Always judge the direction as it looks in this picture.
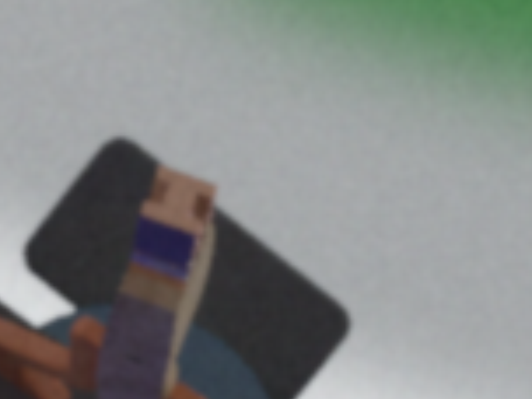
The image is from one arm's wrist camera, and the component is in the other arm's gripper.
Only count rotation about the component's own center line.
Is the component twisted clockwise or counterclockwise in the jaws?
counterclockwise

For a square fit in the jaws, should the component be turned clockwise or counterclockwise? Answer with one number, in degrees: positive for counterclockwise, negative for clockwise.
-15.8
